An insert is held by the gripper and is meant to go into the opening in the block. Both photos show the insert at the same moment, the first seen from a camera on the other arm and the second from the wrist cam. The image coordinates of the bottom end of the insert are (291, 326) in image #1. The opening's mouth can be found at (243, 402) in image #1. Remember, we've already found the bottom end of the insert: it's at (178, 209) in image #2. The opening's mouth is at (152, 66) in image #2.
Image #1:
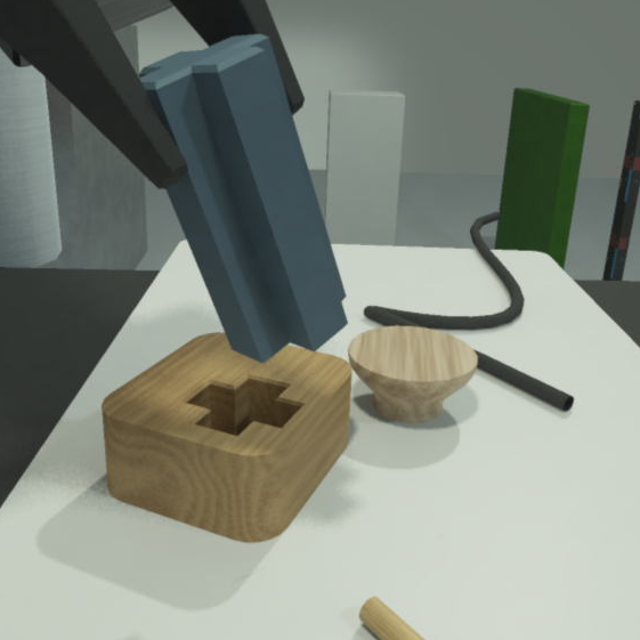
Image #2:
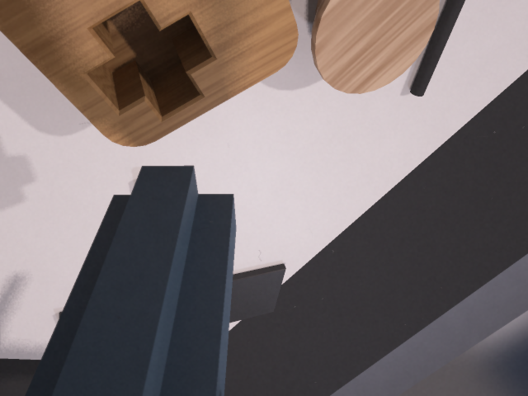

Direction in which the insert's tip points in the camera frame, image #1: [0.26, 0.84, 0.48]
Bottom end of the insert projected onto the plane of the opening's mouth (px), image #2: (158, 136)
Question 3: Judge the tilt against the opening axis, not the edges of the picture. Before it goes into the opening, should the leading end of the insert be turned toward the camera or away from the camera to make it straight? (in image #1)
toward
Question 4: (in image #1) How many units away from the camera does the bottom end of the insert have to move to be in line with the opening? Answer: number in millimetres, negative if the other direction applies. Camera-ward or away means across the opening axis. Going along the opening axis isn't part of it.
+21.1
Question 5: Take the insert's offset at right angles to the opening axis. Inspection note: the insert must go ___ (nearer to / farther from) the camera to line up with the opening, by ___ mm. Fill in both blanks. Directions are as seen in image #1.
Farther from, 21.1 mm
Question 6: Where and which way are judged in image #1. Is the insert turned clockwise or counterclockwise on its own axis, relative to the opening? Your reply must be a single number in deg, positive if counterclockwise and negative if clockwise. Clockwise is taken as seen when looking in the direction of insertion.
-23
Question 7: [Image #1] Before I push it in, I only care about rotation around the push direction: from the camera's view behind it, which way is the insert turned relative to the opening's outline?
Clockwise
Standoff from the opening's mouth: 35.4 mm
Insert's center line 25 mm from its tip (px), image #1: (263, 247)
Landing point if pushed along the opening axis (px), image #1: (288, 438)
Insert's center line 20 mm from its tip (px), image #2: (164, 265)
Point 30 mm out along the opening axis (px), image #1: (243, 314)
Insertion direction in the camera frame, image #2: [-0.34, -0.67, 0.66]
